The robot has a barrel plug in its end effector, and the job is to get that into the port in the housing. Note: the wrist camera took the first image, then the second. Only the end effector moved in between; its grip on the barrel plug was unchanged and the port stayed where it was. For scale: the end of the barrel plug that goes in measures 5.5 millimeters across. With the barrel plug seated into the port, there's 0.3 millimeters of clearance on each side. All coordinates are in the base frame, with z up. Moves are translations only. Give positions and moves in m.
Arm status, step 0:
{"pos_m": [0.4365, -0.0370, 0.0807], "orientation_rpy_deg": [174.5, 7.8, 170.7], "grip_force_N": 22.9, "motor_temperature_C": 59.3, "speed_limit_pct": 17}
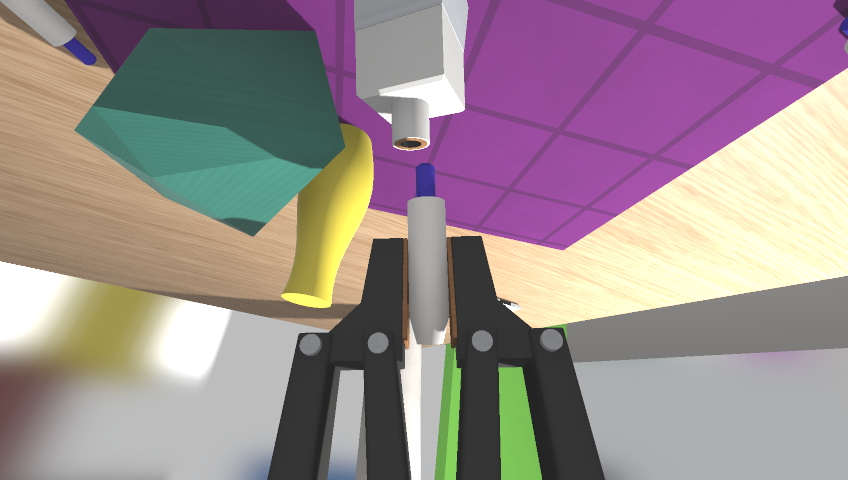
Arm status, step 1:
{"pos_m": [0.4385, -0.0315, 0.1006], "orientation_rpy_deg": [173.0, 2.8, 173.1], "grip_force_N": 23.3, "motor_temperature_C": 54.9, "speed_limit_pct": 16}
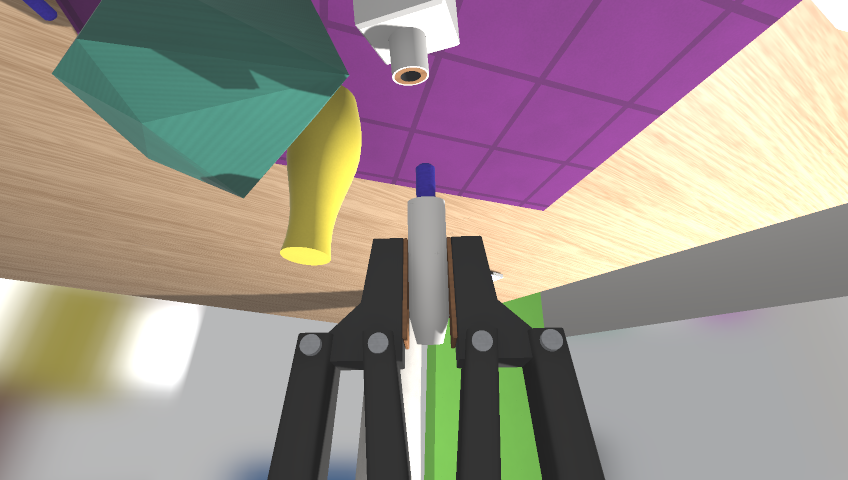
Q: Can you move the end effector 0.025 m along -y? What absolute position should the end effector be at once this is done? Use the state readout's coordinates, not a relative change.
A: [0.4385, -0.0565, 0.1006]
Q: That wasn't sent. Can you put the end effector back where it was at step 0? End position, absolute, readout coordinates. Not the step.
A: [0.4365, -0.0370, 0.0807]
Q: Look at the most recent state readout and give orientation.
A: [173.0, 2.8, 173.1]
